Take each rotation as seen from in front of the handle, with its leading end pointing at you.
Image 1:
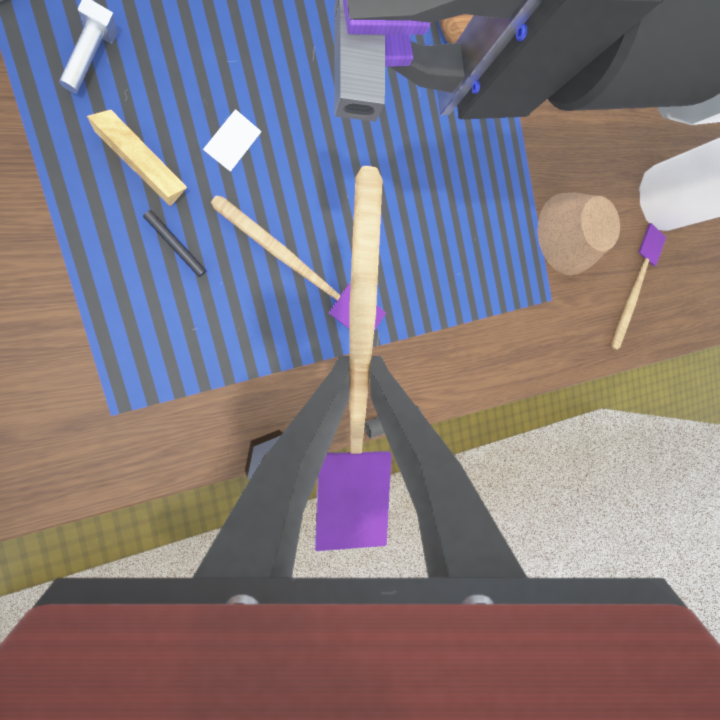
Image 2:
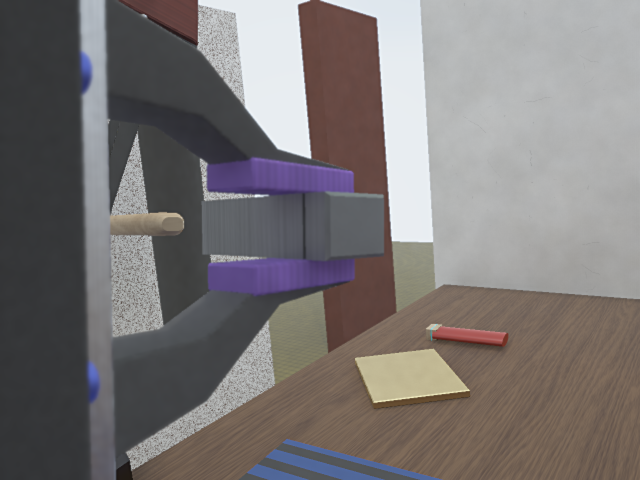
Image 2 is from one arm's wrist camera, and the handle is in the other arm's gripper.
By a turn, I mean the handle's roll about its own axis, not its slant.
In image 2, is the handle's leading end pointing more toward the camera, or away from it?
toward
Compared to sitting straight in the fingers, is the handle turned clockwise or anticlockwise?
anticlockwise
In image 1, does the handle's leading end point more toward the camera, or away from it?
away
